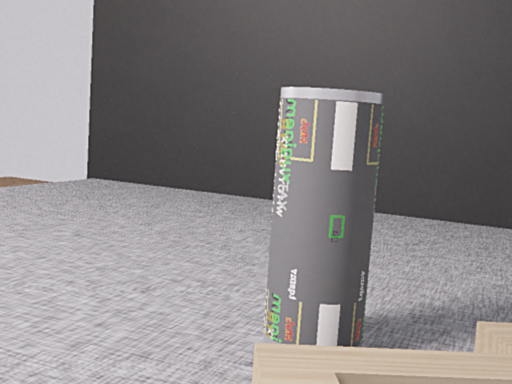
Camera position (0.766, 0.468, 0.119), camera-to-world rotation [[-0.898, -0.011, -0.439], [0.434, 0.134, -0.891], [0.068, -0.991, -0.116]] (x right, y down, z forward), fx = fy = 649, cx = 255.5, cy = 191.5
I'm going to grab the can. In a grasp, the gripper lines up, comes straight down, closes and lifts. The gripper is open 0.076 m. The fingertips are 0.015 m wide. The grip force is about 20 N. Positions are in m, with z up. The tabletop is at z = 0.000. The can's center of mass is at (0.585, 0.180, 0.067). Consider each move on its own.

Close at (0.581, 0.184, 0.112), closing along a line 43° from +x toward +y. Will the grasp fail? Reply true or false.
false

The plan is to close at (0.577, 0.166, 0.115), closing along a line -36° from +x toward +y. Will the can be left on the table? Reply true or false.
false

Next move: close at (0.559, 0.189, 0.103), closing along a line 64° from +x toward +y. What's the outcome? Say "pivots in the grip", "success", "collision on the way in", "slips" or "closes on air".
slips
